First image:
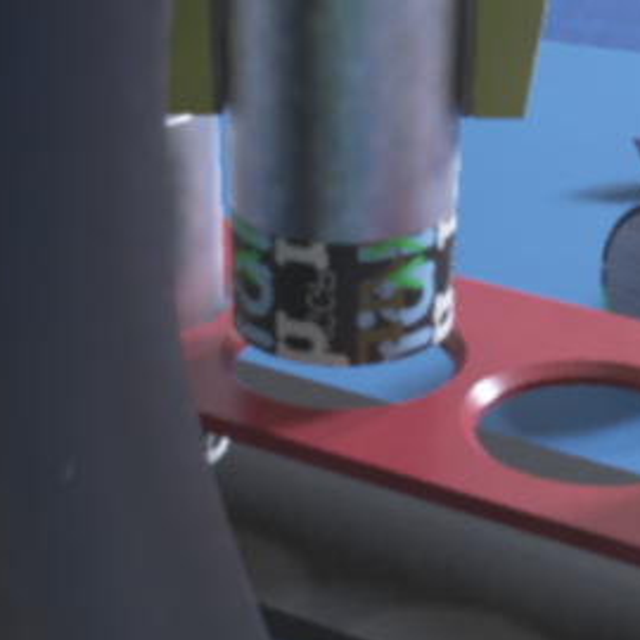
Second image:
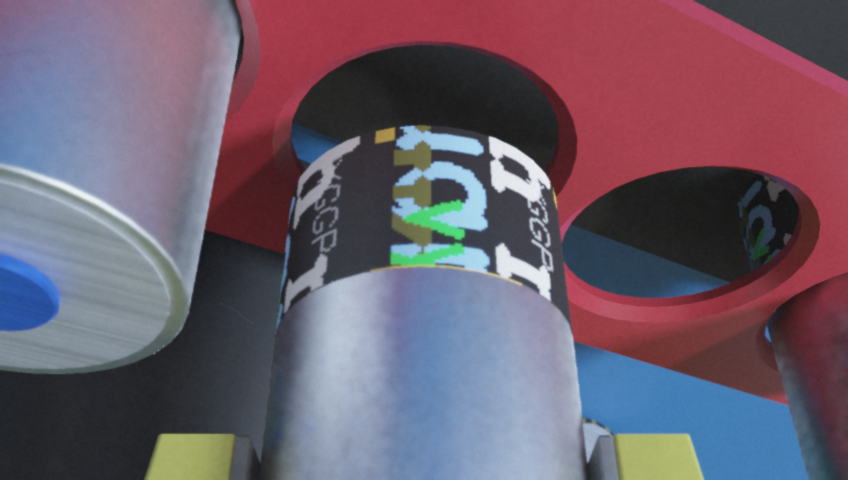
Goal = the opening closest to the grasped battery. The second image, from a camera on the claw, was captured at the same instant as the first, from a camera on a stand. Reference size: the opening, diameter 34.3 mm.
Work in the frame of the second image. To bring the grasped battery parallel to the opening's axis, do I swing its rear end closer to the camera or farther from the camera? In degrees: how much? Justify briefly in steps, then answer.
If it were straight, the grasped battery would be seen about 52° from end-on
It's seen about 52° from end-on
Its rear end leans 52 - 52 = 0°
Answer: 0 degrees

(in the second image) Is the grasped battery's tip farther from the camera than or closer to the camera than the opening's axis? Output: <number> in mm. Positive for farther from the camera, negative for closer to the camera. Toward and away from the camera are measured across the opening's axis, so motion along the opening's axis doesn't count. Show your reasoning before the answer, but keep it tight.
The second image: tip at (423, 216), opening at (424, 158)
The first image: tip at (341, 319), opening at (342, 350)
Let g be the gap along the axis, d the offset away from the second image's camera, and s the offset to the right in the second image
s ≈ -0.1 mm
In the second image it looks 7.1 mm out along the axis: 0.74 g + 0.67 d = 7.1
In the first image it looks 4.6 mm out along the axis: 0.9 g - 0.44 d - 0.02 s = 4.6
Solving: g = 6.7 mm, d = 3.2 mm
Answer: 3.2

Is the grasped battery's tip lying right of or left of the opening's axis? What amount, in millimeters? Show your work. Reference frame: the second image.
Tip at (423, 216), opening at (424, 158)
Gap along the axis ≈ 6.7 mm
Pushed straight in, it lands at (423, 175)
Its miss has a component of 1.0 px left
Scale that way ≈ 7.81 px/mm
Offset = 1.0 / 7.81 = 0.1 mm
Answer: Left, 0.1 mm
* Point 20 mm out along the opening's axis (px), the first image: (344, 227)
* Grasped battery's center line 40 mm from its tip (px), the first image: (343, 54)
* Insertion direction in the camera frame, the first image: [0.02, 0.81, 0.59]
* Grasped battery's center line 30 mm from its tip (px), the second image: (423, 441)
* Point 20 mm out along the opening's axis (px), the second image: (425, 290)
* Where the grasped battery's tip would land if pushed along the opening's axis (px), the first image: (340, 359)
